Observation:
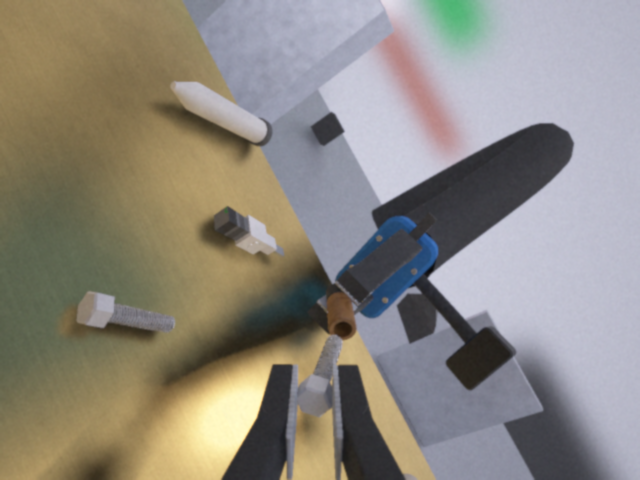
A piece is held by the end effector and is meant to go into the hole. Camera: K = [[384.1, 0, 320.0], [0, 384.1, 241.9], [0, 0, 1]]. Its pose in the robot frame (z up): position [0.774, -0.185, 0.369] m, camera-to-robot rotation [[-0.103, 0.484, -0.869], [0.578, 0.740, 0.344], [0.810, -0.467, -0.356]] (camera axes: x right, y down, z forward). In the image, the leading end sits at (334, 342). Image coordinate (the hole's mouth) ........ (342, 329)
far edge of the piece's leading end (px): (335, 349)
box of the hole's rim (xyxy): [333, 321, 352, 337]
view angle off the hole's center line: 37 degrees
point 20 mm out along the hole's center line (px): (346, 358)
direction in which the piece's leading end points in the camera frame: [0.24, -0.35, 0.91]
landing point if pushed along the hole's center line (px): (333, 332)
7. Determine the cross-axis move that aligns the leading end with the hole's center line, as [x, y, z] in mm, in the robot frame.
[-0.7, 1.4, 4.3]
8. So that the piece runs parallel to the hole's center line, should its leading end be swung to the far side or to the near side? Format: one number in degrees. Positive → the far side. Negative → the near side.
-5
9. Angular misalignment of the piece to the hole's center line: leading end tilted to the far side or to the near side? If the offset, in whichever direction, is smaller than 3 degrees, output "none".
far side
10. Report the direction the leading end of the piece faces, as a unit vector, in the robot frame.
[-0.98, 0.20, 0.03]
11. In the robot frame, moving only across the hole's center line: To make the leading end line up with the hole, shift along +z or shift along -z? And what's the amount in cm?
0.43 cm +z
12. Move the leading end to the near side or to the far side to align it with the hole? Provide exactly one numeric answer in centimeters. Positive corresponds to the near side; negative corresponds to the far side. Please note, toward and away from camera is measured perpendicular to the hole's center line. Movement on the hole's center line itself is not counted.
0.08
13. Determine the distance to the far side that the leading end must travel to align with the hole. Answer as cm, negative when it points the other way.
-0.08
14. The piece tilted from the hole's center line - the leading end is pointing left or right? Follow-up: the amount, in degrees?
15 degrees right
